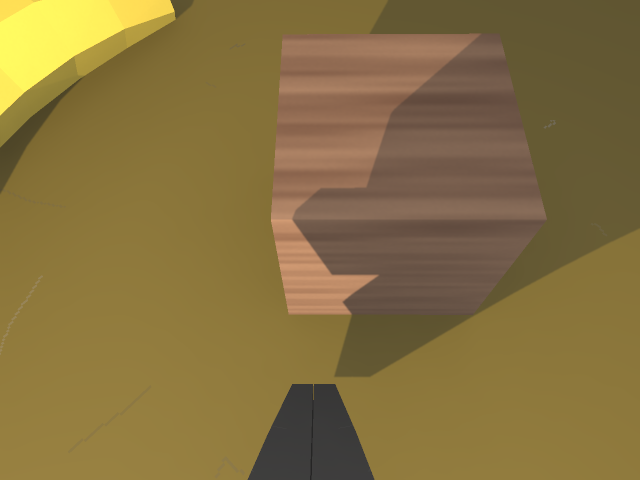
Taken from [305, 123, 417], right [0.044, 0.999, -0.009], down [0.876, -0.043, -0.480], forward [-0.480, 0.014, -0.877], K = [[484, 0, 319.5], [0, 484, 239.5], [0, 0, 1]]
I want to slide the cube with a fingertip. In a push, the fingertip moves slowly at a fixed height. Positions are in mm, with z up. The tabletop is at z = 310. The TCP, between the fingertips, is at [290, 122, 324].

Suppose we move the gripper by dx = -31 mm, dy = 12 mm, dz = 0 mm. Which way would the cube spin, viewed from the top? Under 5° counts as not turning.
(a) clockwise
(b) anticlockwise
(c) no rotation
c

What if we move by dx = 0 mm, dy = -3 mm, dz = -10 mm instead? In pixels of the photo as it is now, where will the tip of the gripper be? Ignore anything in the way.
[299, 422]

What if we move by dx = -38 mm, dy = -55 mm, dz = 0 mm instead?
[56, 245]
